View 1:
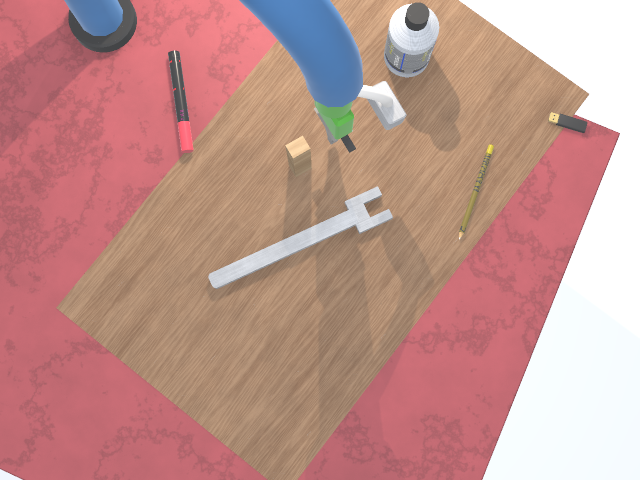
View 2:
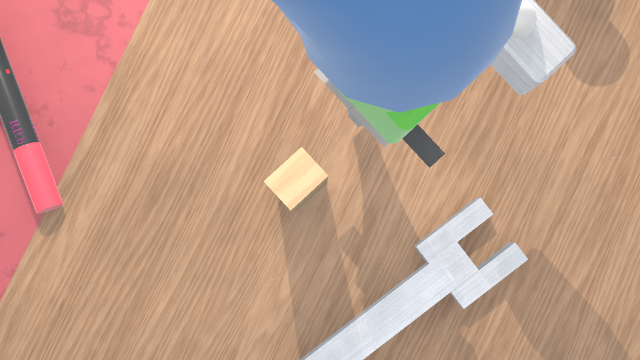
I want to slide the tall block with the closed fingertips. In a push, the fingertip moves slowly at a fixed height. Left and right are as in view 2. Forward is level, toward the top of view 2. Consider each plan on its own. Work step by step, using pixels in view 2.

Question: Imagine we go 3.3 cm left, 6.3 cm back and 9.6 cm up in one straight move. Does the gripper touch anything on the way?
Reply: Path of the gripper's tip: (359, 116) to (300, 222)
Height above the table: 1.2 cm to 10.8 cm
After 6.4 cm, a finger hits the tall block at (323, 170).
Answer: Yes

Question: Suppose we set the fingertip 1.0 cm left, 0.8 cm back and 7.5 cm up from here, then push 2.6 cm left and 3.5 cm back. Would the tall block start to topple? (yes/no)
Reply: Center of mass: (299, 183)
Path: (347, 111) to (295, 182)
The push is 8.7 cm up, and the edge of the base is 1.3 cm past the center of mass.
Tipping takes table friction over about 0.1, and most tables have more.
Answer: yes
